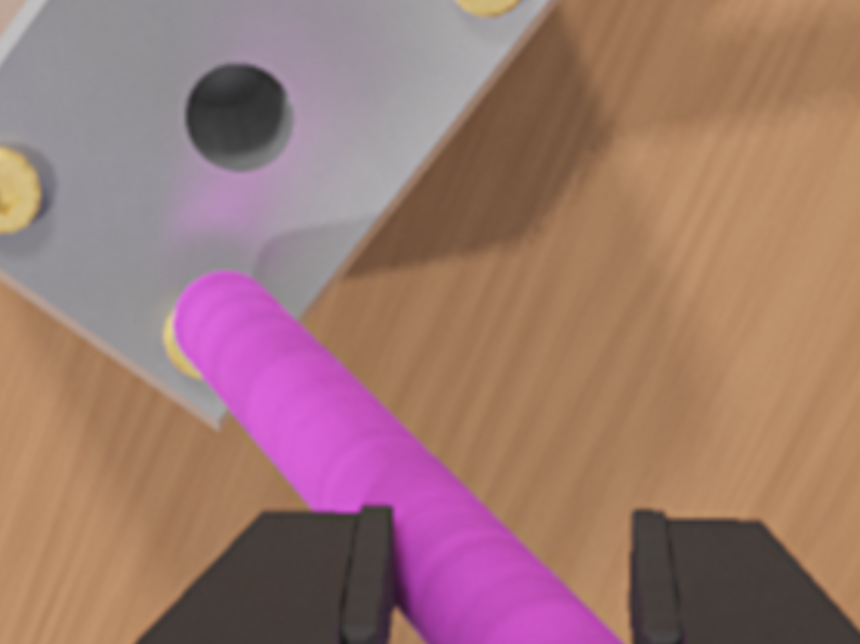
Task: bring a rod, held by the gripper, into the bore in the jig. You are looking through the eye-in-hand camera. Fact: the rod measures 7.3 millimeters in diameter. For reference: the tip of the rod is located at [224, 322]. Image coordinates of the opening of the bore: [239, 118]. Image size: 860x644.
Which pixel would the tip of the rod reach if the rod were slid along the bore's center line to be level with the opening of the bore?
[219, 298]
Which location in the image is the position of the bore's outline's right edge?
[294, 115]
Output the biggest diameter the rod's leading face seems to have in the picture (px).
104 px
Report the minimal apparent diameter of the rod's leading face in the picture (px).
99 px
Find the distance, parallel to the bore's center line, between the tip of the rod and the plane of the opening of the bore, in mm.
Unclear when looking along the axis: roughly 0 to 18 mm. A look from the side would help.
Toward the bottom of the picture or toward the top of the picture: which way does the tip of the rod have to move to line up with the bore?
up
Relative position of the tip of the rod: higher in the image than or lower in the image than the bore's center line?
lower
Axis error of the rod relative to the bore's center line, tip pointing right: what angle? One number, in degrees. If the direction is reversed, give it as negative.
-11
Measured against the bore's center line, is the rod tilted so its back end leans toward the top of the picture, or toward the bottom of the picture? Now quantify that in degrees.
0 degrees
